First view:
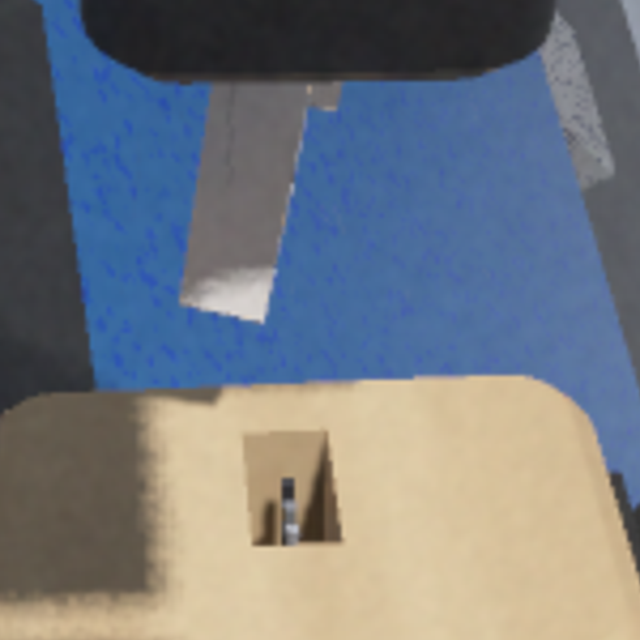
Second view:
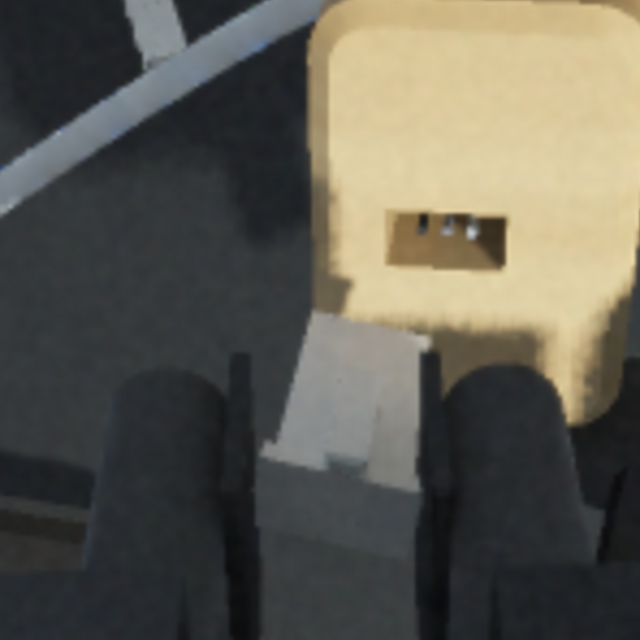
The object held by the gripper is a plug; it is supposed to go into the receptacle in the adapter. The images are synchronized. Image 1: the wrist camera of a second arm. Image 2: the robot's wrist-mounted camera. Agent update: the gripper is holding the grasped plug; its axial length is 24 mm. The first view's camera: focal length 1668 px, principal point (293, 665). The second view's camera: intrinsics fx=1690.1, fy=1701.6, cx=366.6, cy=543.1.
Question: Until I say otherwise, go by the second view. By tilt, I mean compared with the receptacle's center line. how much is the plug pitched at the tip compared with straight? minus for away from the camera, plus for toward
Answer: -9°
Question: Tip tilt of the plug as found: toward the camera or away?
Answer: As found, the tip is tilted 9° away from the camera.
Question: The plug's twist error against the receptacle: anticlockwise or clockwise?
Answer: The twist error is clockwise.
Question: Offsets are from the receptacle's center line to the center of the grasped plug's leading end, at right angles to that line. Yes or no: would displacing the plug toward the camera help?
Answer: Yes
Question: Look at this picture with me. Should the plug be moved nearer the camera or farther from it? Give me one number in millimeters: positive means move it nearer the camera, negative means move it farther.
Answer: +4 mm
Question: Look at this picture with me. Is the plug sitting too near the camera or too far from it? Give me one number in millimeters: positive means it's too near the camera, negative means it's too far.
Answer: -4 mm
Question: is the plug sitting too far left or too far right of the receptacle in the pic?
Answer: too far left
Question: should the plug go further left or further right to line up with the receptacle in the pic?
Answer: further right
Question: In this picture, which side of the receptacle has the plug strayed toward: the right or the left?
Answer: It has strayed toward the left.
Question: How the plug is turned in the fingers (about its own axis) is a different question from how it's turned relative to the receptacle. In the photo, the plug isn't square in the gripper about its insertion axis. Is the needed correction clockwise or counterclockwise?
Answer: Counterclockwise
